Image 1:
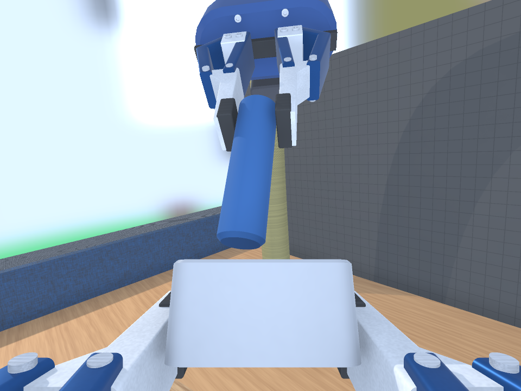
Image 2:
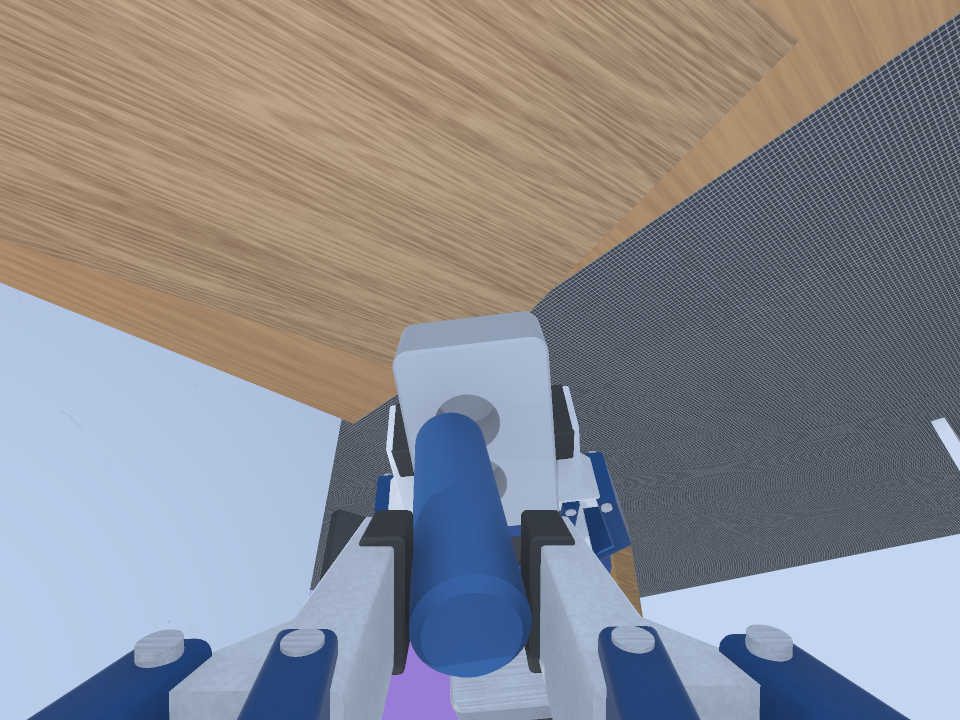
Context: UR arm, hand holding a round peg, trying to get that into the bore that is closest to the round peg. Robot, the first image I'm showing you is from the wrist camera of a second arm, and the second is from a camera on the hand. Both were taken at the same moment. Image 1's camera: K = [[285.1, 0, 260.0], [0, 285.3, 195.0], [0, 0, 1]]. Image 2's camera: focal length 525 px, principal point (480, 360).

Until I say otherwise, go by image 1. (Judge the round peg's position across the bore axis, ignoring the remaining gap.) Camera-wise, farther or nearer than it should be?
Farther

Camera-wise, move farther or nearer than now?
Nearer

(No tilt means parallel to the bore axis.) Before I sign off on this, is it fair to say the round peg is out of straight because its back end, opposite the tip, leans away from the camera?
Yes

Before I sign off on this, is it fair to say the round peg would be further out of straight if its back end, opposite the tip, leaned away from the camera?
Yes

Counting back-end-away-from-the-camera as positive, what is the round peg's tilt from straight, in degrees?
8 degrees

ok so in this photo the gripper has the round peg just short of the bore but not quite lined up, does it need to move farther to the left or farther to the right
farther to the right

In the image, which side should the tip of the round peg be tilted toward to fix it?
Right

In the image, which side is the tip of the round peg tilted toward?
Left
